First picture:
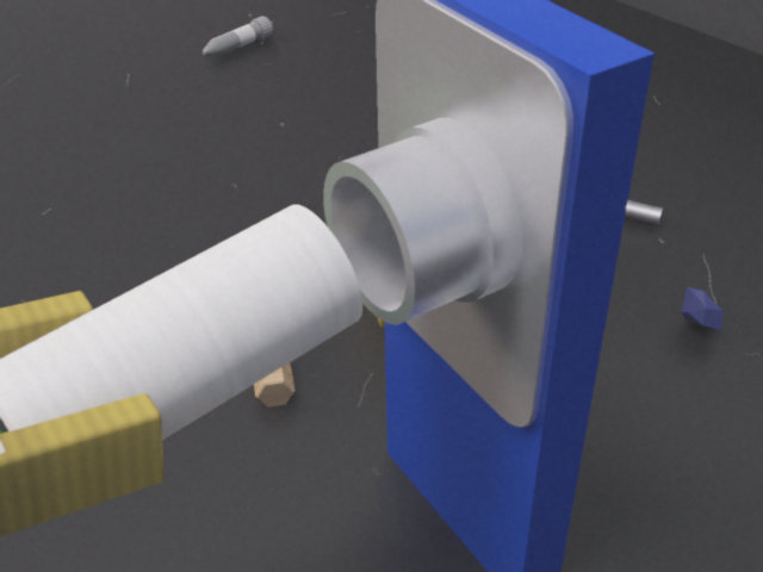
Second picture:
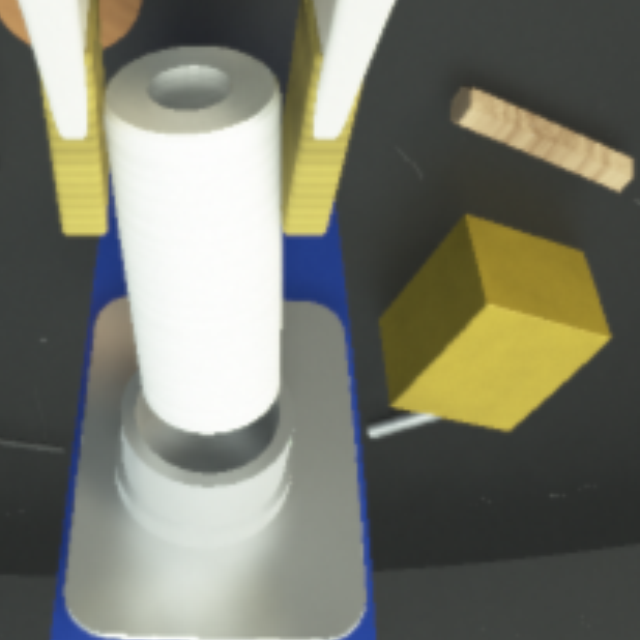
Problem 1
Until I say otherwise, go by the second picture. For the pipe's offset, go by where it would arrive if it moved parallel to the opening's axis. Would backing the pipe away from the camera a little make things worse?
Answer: Yes

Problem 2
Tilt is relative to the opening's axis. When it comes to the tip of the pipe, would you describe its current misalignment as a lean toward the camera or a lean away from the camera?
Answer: Toward

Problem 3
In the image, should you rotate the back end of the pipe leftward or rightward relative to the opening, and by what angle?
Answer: Rightward, 5°

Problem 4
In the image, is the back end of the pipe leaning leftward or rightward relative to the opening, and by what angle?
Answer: Leftward, 5°
